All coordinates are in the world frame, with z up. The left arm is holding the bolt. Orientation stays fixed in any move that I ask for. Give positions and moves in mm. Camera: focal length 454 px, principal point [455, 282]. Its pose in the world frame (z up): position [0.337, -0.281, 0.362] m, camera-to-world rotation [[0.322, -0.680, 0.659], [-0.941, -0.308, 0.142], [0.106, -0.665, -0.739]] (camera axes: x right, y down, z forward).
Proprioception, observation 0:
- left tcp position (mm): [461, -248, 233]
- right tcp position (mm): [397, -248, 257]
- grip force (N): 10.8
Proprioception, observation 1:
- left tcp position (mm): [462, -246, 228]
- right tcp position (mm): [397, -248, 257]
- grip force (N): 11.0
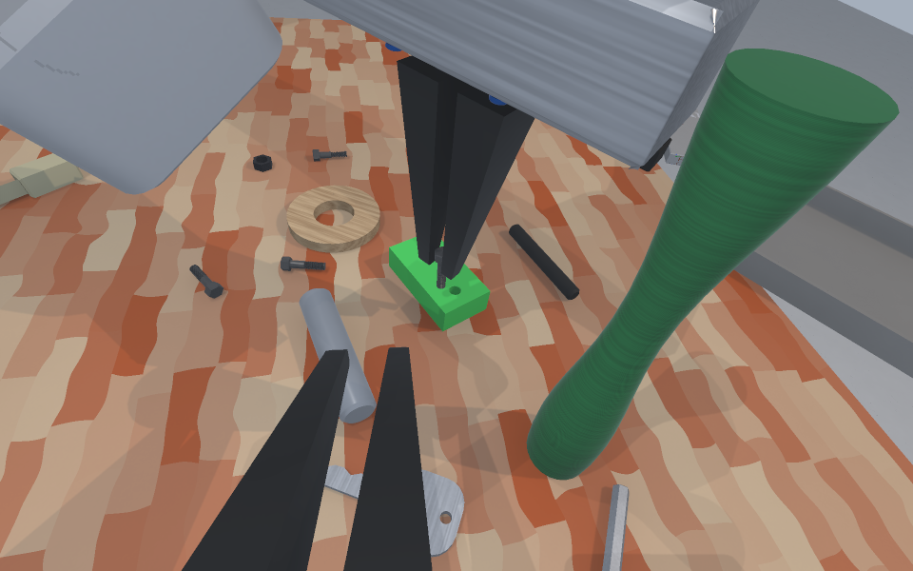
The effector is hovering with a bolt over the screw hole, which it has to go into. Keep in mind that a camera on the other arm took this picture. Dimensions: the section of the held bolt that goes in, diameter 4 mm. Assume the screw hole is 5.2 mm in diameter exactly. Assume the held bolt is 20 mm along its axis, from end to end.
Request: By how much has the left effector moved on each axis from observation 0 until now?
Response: [1, 2, -5]

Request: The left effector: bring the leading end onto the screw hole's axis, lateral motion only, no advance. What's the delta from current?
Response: [7, -5, 0]

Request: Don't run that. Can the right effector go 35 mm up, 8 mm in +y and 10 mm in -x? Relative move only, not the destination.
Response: [-10, 8, 35]

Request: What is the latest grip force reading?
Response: 11.0 N
